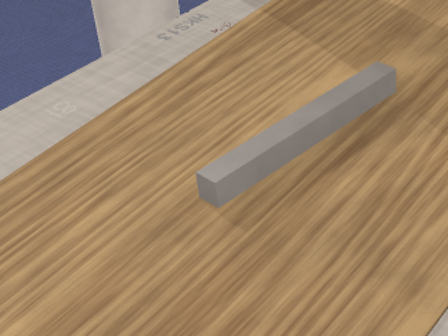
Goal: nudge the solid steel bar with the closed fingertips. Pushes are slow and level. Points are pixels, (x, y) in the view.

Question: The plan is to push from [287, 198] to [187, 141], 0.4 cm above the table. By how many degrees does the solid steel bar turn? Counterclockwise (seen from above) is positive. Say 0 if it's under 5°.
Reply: -45
